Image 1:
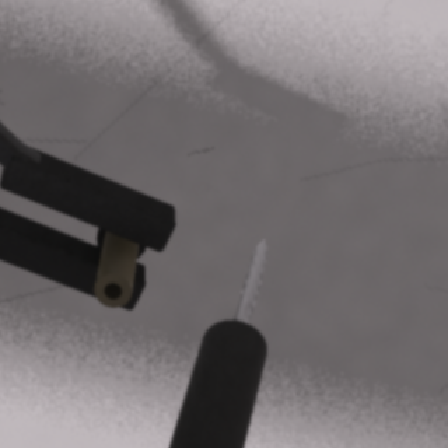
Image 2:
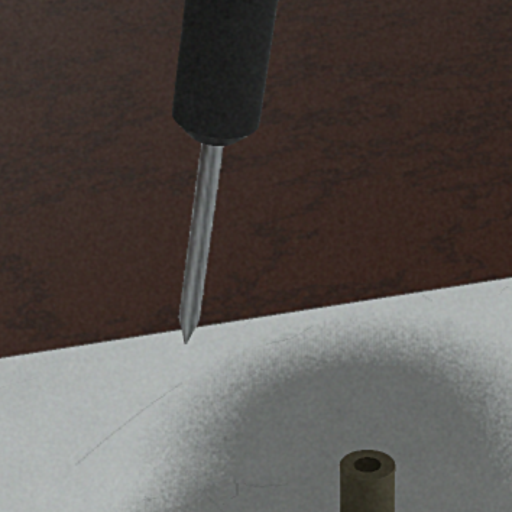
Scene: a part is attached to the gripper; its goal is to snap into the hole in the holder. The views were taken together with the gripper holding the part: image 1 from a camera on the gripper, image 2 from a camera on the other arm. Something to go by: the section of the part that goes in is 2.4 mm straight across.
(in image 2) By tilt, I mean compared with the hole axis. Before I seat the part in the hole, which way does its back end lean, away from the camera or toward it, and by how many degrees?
Toward the camera, by 6 degrees.
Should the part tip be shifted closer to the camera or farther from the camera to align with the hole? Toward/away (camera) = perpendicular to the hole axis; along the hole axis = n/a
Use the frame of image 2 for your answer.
closer
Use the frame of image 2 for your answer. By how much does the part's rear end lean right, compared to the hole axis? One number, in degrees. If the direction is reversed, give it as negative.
9
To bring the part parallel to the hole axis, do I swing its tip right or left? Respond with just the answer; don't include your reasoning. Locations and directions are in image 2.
right
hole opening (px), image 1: (113, 291)
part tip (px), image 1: (264, 240)
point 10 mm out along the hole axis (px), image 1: (108, 318)
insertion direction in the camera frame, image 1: [0.04, -0.46, 0.89]
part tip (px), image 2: (185, 343)
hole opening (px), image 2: (367, 464)
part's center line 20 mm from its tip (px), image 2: (205, 196)
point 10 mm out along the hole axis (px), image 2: (367, 386)
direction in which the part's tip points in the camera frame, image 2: [-0.17, 0.82, 0.55]
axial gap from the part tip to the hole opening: 6 mm
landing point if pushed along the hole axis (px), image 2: (188, 386)
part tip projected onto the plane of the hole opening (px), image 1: (264, 225)
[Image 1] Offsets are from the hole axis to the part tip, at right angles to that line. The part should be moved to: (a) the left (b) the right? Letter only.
a
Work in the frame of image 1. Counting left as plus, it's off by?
-24 mm
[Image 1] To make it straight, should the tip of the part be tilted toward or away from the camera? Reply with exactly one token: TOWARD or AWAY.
AWAY
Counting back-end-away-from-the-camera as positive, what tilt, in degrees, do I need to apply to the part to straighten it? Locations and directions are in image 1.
-8 degrees
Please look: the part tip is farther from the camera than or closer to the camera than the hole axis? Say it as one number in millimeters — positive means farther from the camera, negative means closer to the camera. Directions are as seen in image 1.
-14
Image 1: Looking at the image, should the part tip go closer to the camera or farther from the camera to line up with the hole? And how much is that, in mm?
14 mm farther
